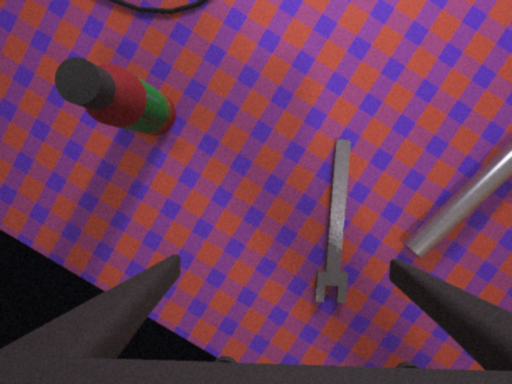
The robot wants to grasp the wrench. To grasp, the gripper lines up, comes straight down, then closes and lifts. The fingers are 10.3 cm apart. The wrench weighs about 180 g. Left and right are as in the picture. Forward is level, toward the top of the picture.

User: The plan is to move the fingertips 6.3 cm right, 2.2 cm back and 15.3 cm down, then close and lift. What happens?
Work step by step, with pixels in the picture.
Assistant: Open fingertips: (285, 233) and (388, 235)
Their height above the table: 1.7 cm
Way in: clear.
Between the pads: nothing. They close 0.8 cm short of it.
Answer: The fingers miss it, and close on air.

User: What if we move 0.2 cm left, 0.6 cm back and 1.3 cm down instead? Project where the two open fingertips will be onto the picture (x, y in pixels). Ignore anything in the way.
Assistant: (183, 267) and (374, 271)

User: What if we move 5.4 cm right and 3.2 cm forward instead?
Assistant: (289, 202) and (508, 206)

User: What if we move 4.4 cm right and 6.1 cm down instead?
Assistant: (267, 235) and (417, 238)

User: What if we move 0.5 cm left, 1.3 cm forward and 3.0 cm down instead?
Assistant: (185, 225) and (361, 228)
